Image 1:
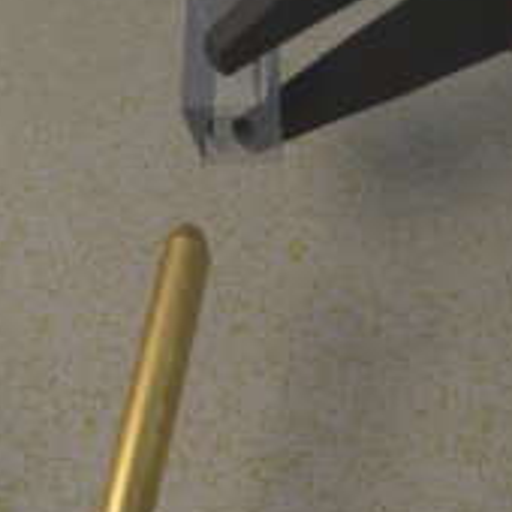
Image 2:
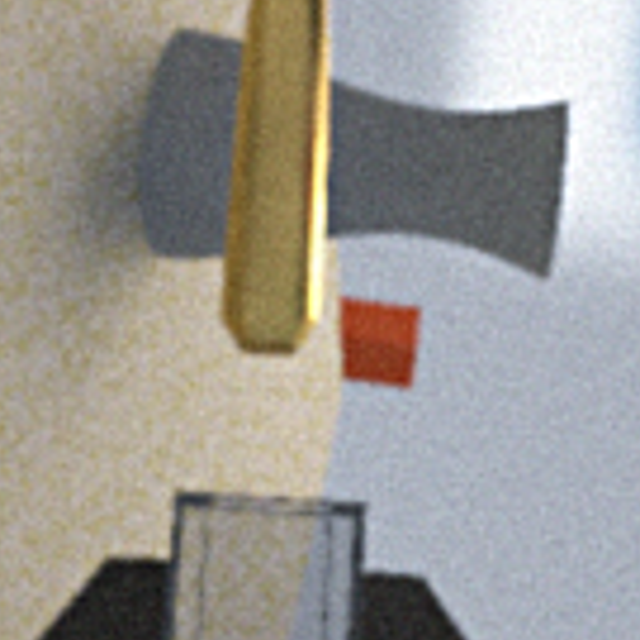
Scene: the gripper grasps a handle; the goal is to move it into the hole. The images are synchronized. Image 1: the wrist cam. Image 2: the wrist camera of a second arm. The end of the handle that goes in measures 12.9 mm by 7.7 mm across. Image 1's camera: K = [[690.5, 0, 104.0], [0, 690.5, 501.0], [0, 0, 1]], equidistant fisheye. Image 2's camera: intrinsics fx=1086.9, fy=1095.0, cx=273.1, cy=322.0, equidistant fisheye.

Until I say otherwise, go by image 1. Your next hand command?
Swing the handle's rear end 8.0 degrees right and 2.1 degrees toward the camera, pivoting on its leading end. Roll it 2.5 degrees clockwise, as seen from its rear end. Shift the handle 7.0 mm right and 3.2 mm toward the camera. Then slide it straight in.
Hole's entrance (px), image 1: (233, 136)
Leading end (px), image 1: (192, 232)
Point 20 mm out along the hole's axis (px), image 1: (230, 223)
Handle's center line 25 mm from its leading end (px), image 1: (163, 354)
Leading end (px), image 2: (266, 348)
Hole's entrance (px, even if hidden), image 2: (269, 505)
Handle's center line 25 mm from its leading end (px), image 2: (277, 182)
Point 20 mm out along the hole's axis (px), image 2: (279, 341)
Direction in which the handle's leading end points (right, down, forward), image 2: [-0.05, 0.91, -0.42]
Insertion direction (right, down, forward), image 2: [-0.06, 0.96, -0.28]
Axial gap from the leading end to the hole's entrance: 20.9 mm
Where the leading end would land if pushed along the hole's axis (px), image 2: (256, 511)
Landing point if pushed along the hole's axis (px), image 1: (197, 142)

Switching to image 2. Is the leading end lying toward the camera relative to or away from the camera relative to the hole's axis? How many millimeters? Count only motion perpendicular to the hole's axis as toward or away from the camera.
Away, 7.6 mm
